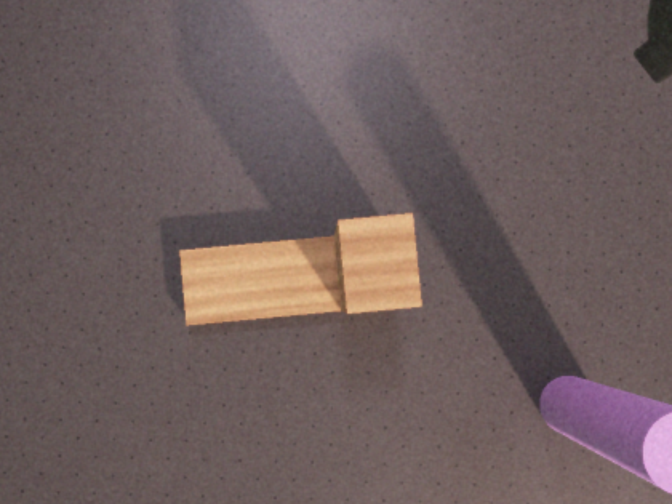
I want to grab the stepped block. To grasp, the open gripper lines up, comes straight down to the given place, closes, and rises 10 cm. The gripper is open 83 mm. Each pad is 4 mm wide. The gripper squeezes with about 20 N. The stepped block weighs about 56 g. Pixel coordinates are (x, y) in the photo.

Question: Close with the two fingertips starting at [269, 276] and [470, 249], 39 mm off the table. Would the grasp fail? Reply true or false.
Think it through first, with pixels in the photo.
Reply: Way in: clear.
The fingers overlap it by 34 mm from their tips.
Width at the pads: 26 mm
Once gripped, the pads press on it head-on.
Weight: about 56 g
Center of mass: [337, 271], 13 mm horizontally from the middle of where it's gripped
The pads can hold that.
Answer: false
